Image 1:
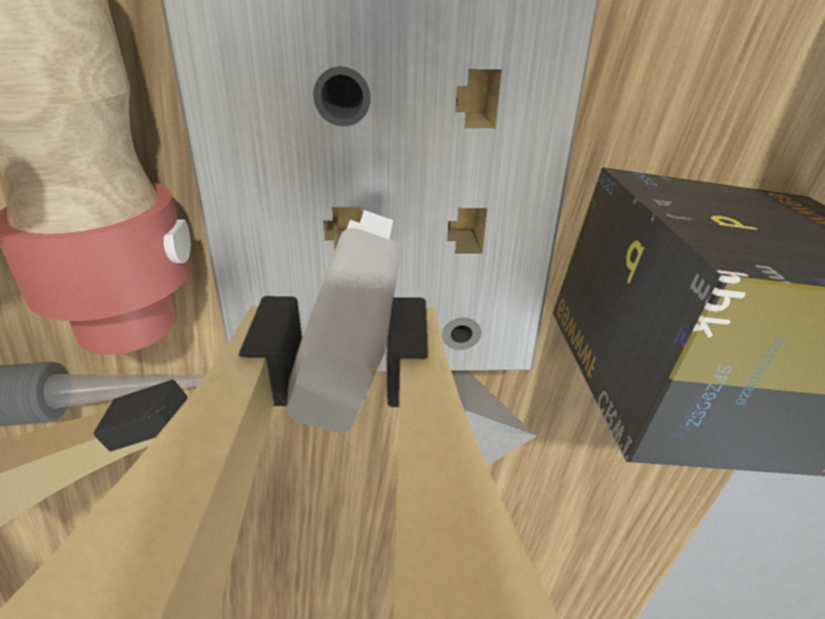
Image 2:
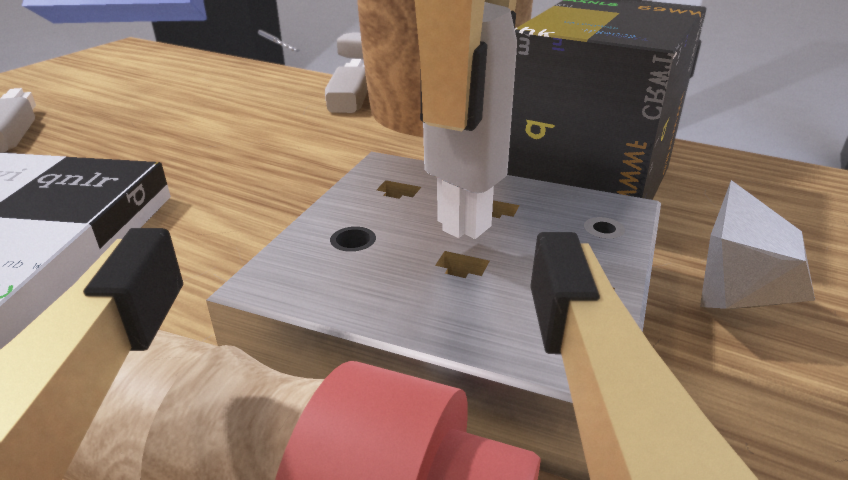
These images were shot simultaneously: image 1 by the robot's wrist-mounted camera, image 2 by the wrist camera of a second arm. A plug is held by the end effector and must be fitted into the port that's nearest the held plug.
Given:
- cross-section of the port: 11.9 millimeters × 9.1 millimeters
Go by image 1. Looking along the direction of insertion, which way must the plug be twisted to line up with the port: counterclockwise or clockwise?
counterclockwise

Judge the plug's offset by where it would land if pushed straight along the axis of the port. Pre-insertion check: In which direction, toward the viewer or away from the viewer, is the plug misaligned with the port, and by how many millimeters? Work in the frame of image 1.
Toward the viewer, 2.3 mm

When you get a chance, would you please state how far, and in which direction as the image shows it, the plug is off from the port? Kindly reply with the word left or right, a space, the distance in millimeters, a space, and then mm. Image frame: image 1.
right 5.5 mm

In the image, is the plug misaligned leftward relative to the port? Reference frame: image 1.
No

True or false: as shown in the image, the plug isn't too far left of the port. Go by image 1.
True

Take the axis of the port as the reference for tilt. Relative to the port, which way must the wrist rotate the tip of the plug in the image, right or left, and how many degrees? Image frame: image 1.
Left, 6 degrees

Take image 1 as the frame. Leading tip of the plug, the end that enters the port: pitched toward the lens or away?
Toward the lens
